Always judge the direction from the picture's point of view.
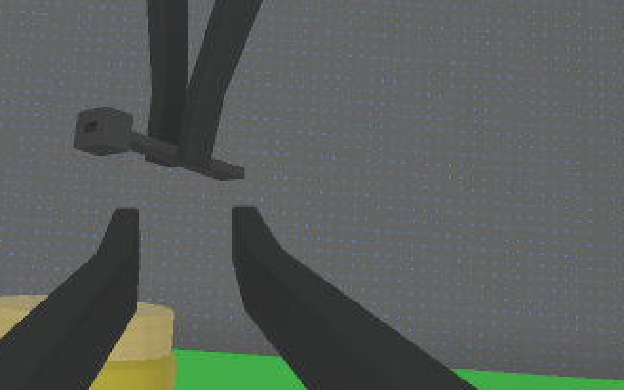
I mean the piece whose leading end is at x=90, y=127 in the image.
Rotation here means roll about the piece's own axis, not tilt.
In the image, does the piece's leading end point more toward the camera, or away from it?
Toward

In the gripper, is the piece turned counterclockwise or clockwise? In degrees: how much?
Counterclockwise, 6.3°

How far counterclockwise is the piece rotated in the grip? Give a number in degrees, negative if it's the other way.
+6.3
